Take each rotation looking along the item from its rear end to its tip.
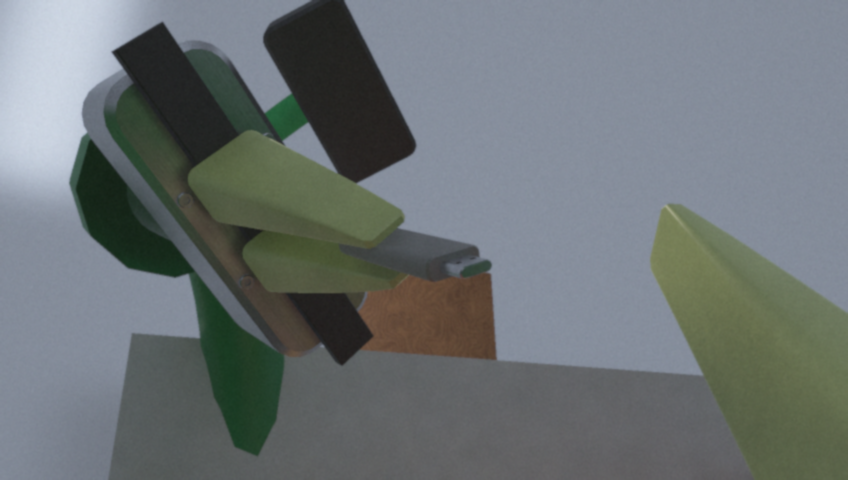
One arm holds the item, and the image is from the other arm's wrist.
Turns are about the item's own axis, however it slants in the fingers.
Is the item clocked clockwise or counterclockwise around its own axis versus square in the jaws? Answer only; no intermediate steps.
counterclockwise
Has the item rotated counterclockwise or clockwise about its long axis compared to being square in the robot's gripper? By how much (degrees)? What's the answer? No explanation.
counterclockwise, 25.2 degrees
